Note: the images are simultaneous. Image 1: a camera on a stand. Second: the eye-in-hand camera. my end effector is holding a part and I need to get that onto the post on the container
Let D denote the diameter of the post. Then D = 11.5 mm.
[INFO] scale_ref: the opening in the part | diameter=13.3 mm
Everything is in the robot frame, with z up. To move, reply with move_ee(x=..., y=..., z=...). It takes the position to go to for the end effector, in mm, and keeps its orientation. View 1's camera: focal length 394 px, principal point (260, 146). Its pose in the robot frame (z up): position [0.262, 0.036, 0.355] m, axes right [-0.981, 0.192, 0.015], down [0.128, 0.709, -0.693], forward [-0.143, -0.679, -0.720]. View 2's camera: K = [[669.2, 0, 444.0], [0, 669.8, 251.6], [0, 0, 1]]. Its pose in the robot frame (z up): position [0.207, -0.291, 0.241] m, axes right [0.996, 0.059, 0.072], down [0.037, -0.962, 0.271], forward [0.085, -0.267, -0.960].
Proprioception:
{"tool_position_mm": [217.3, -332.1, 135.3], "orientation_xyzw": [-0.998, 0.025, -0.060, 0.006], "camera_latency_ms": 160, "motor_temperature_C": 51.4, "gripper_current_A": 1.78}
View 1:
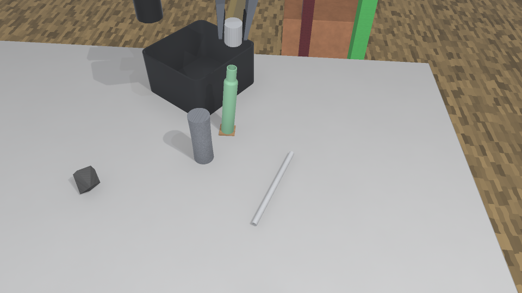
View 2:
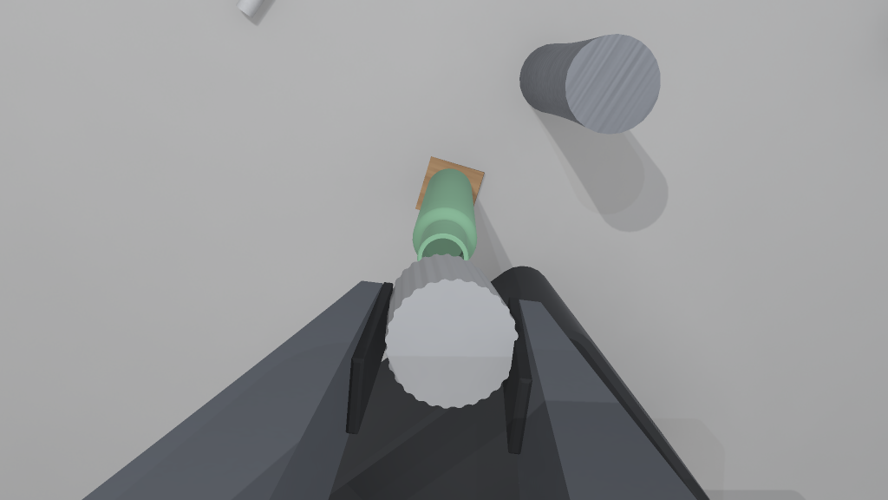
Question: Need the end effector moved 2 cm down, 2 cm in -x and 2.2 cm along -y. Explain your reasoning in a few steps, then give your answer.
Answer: Now at [217.3, -332.1, 135.3]
Move by [-20.0, -22.0, -20.0]
x: 217.3 - 20.0 = 197.3
y: -332.1 - 22.0 = -354.1
z: 135.3 - 20.0 = 115.3
Answer: move_ee(x=197.3, y=-354.1, z=115.3)
